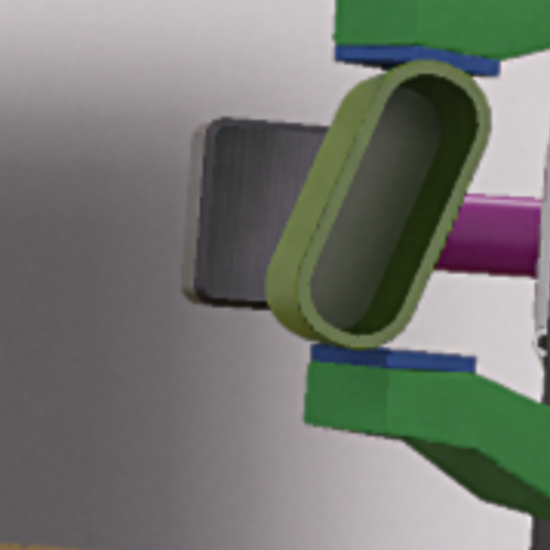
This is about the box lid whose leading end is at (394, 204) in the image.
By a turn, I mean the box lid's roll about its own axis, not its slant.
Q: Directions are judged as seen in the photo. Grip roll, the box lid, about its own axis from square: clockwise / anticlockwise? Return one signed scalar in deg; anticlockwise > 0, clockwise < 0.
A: -19
